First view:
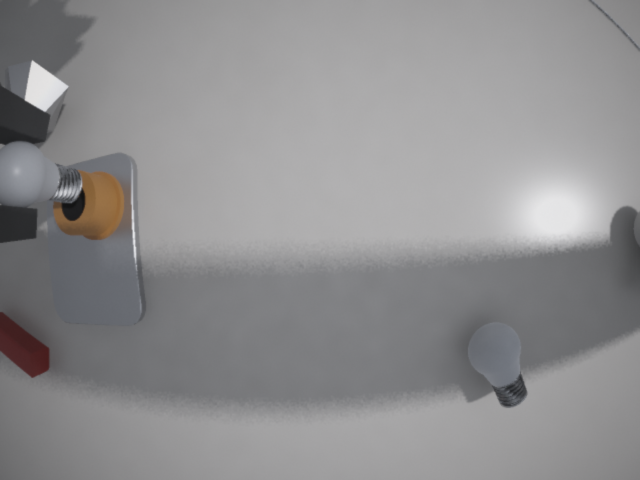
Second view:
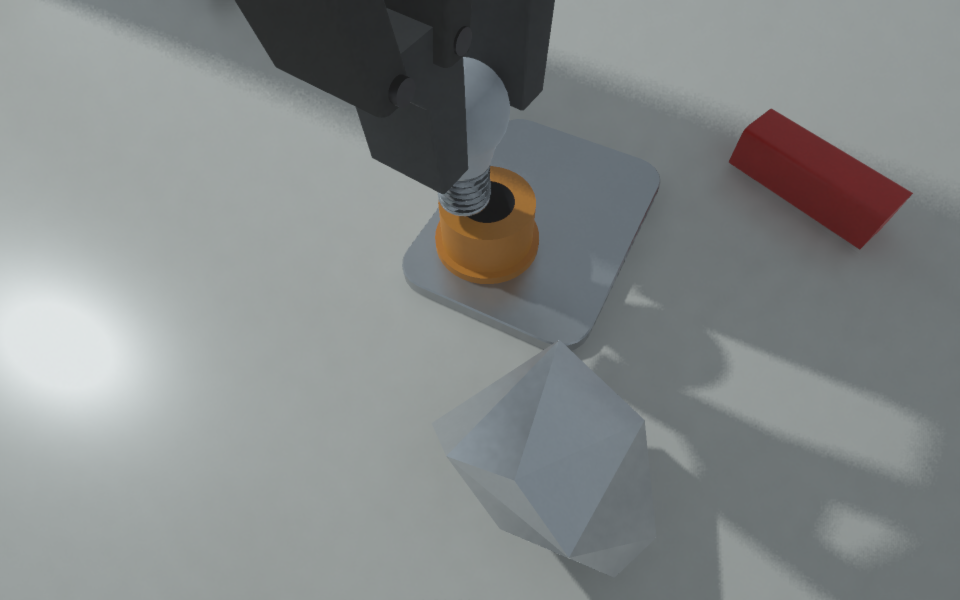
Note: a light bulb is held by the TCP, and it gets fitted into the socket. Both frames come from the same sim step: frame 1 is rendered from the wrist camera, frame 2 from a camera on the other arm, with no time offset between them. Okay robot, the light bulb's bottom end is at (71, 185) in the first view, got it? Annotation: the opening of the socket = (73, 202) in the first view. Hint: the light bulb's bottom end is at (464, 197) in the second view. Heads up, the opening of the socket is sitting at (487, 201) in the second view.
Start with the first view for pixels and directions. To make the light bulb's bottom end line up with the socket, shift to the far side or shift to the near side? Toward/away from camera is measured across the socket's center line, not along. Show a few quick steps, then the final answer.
The first view: leading end at (71, 185), socket at (73, 202)
The second view: leading end at (464, 197), socket at (487, 201)
Let g be the gap along the axis, d the offset away from the first view's camera, and s the offset downward in the first view
s ≈ -6.4 mm
In the first view it looks 1.8 mm out along the axis: 0.71 g + 0.7 d + 0.02 s = 1.8
In the second view it looks 1.0 mm out along the axis: 0.66 g - 0.5 d + 0.56 s = 1.0
Solving: g = 5.1 mm, d = -2.4 mm
Final answer: far side
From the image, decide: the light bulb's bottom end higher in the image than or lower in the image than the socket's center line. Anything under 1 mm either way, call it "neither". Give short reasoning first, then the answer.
Leading end at (71, 185), socket at (73, 202)
Gap along the axis ≈ 5.1 mm
Pushed straight in, it lands at (79, 187)
Its miss has a component of 15.7 px toward the top of the picture
Scale that way ≈ 2.47 px/mm
Offset = 15.7 / 2.47 = 6.4 mm
Final answer: higher
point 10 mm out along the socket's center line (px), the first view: (56, 200)
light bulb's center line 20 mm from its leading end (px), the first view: (35, 178)
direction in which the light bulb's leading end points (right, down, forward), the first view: [0.00, 0.00, 1.00]
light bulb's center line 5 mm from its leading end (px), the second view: (463, 184)
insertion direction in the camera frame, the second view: [0.00, 0.53, 0.85]
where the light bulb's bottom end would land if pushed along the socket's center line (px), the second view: (465, 210)
